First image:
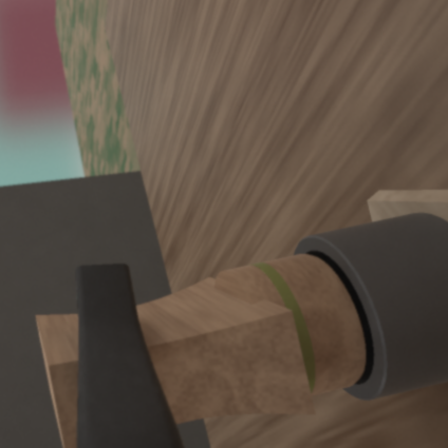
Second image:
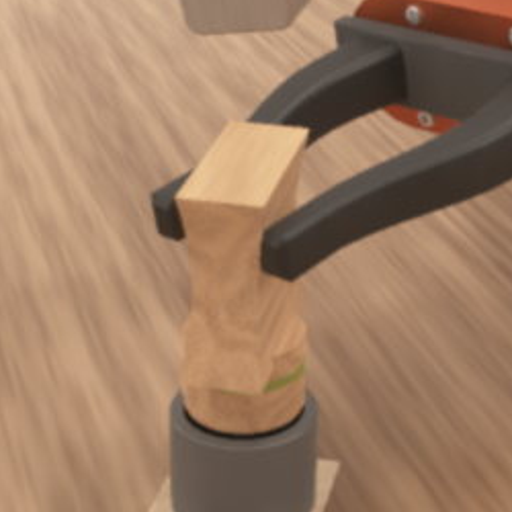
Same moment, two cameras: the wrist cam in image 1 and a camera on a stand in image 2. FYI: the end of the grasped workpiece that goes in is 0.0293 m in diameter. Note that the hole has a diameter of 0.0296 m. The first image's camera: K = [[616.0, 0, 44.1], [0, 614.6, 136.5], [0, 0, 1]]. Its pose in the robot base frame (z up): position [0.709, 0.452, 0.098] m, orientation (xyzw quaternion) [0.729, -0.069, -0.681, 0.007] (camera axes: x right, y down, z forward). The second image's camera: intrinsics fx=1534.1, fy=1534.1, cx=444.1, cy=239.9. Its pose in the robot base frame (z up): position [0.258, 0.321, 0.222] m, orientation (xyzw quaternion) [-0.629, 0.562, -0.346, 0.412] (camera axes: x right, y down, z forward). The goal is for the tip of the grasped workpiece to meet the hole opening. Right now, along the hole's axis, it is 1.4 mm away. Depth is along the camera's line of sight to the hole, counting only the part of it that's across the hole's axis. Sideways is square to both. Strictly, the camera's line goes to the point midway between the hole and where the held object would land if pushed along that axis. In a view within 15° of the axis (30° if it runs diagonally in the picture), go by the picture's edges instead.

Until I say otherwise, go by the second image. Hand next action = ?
It's lined up and straight, so slide it straight in.
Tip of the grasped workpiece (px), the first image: (326, 317)
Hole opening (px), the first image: (332, 315)
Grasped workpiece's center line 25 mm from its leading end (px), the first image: (220, 341)
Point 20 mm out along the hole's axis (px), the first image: (247, 334)
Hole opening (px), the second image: (244, 407)
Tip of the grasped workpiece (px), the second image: (244, 402)
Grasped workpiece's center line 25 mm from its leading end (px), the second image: (245, 311)
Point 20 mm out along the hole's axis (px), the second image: (244, 335)
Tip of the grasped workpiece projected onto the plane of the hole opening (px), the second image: (244, 406)
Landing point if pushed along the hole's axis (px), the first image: (332, 315)
